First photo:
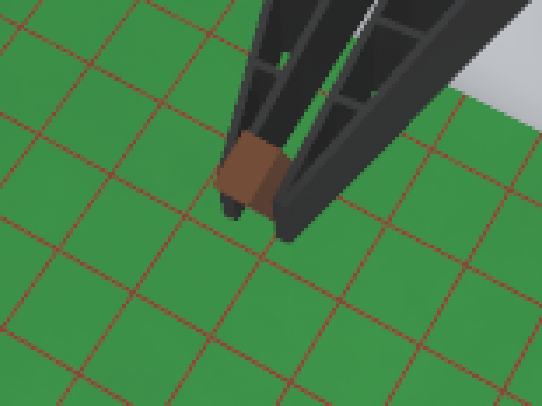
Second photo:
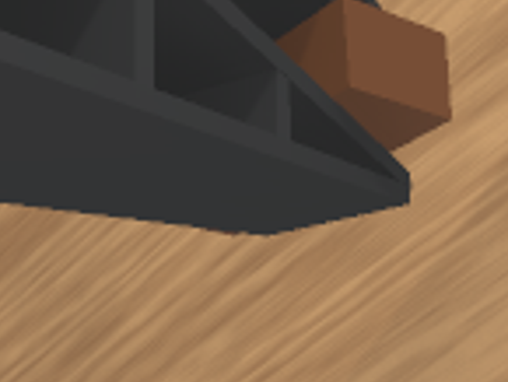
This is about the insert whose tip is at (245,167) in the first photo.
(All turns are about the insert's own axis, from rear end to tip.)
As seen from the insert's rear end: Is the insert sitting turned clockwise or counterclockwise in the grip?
counterclockwise
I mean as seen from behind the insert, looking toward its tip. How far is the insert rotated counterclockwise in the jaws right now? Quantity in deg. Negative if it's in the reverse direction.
5
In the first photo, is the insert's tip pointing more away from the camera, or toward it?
toward
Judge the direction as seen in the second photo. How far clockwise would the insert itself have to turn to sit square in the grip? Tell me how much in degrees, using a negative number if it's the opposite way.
5
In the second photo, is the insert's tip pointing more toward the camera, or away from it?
away
